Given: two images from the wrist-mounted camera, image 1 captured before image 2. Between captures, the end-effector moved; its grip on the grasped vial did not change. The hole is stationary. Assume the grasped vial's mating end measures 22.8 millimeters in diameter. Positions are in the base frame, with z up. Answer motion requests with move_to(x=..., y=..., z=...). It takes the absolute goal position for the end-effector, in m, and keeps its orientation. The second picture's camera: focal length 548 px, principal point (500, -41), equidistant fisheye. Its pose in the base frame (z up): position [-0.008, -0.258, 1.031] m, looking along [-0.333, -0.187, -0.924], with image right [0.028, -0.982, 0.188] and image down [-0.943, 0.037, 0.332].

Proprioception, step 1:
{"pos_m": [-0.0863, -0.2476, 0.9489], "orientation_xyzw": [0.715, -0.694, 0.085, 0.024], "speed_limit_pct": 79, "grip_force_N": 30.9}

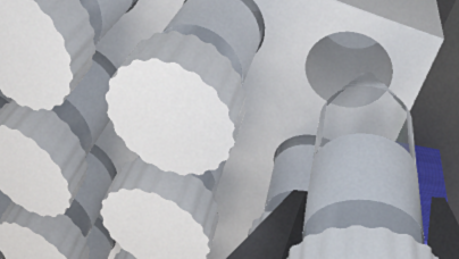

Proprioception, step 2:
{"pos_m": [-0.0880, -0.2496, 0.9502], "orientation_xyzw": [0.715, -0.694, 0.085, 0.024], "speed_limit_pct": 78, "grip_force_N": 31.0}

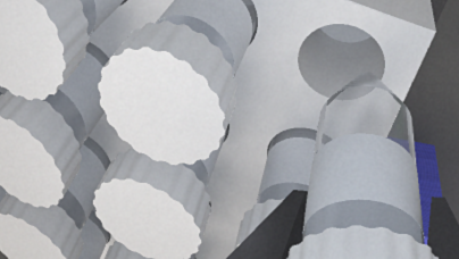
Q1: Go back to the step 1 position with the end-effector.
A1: move_to(x=-0.0863, y=-0.2476, z=0.9489)
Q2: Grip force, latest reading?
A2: 31.0 N
